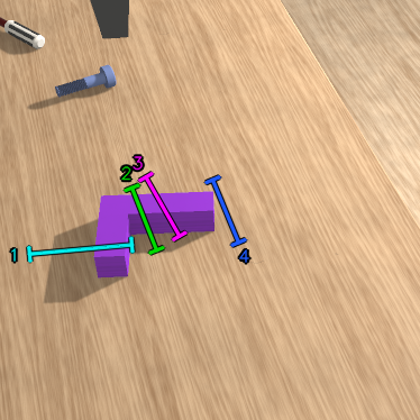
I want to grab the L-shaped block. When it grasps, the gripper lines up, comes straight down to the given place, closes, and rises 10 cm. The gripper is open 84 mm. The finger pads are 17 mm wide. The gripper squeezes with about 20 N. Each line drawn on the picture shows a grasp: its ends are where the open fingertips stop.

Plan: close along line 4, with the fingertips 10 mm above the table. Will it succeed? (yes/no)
no
